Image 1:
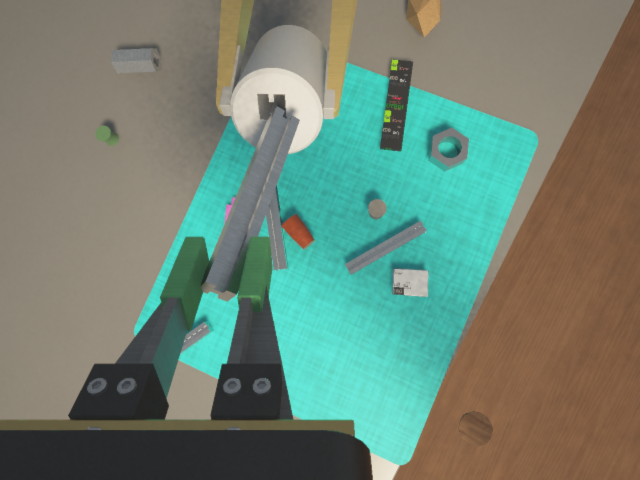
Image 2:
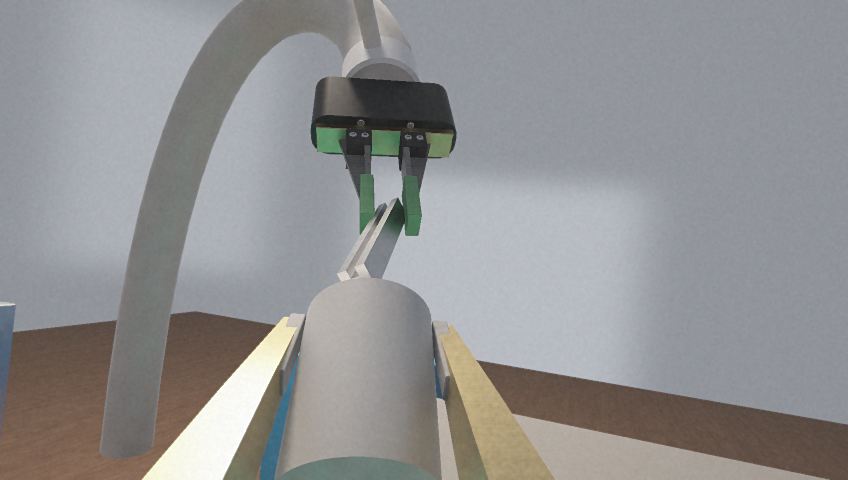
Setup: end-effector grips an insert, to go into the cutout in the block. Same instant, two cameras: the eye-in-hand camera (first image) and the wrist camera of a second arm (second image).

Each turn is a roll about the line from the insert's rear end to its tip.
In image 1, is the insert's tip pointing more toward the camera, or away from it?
away
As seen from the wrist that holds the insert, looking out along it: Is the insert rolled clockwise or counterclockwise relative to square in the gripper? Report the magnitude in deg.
29° clockwise
